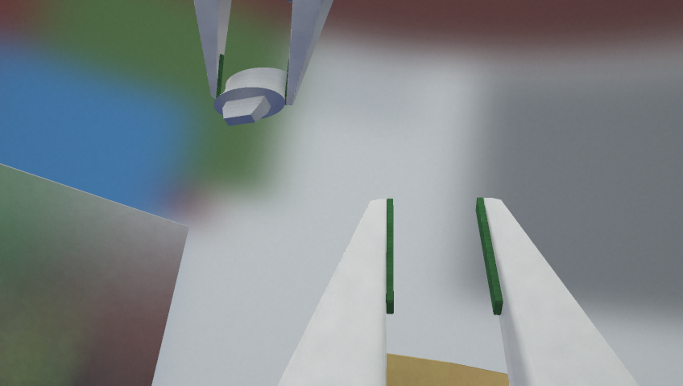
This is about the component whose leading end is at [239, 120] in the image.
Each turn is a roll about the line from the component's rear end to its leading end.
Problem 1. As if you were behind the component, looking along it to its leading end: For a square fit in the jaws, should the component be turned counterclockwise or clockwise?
Counterclockwise
